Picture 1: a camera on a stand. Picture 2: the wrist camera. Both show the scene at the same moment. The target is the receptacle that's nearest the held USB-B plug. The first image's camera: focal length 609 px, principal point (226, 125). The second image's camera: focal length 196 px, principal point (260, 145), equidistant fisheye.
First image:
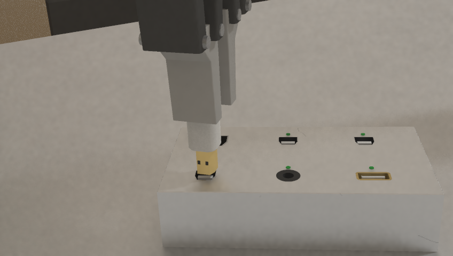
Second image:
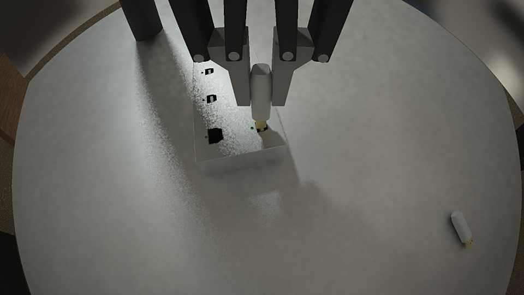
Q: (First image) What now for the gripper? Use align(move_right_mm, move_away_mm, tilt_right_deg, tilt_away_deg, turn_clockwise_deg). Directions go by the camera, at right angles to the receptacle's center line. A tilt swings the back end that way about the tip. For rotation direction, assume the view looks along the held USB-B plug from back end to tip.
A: align(-0.7, -0.1, 0, 0, -13)
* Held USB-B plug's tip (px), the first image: (206, 170)
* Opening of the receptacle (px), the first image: (205, 175)
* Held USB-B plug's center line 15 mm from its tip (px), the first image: (204, 139)
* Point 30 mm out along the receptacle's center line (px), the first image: (200, 111)
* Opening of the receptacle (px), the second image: (261, 126)
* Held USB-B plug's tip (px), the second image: (260, 124)
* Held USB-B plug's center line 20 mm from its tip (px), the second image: (260, 105)
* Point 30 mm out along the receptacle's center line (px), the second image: (261, 97)
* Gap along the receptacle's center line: 2.0 mm
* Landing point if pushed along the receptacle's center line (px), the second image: (260, 125)
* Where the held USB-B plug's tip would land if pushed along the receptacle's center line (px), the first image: (206, 174)
